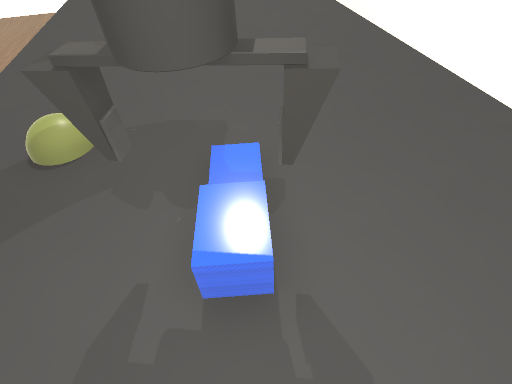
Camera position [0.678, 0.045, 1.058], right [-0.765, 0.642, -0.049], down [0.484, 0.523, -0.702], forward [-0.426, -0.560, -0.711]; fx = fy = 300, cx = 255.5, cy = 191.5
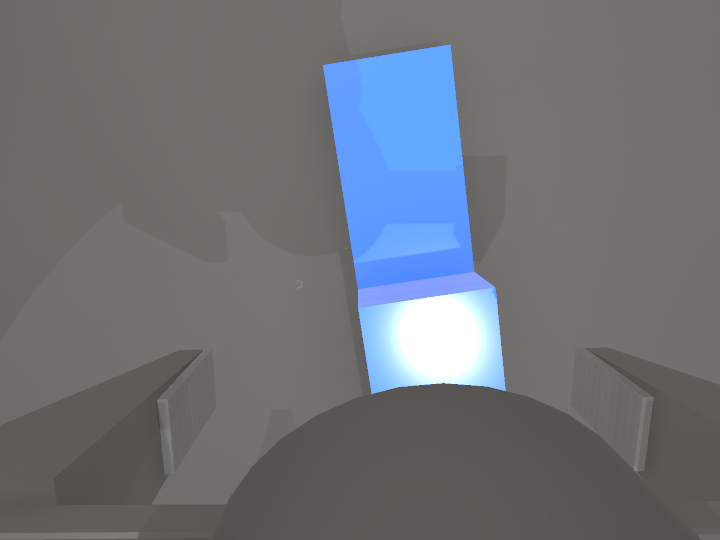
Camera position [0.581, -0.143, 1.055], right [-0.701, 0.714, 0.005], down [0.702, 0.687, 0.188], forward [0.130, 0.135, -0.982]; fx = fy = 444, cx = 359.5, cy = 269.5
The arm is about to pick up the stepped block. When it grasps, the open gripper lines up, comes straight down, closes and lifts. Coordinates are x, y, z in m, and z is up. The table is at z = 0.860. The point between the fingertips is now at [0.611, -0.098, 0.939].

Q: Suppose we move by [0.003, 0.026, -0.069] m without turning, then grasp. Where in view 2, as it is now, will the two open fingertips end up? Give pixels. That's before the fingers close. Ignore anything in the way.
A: [305, 354] and [531, 353]

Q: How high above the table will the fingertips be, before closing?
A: 0.010 m

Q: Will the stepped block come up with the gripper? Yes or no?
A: Yes

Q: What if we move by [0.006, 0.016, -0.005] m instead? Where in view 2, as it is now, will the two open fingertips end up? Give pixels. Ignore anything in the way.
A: [249, 419] and [584, 417]

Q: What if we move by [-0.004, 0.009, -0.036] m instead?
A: [273, 345] and [550, 344]

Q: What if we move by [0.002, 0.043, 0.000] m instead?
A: [322, 478] and [663, 476]
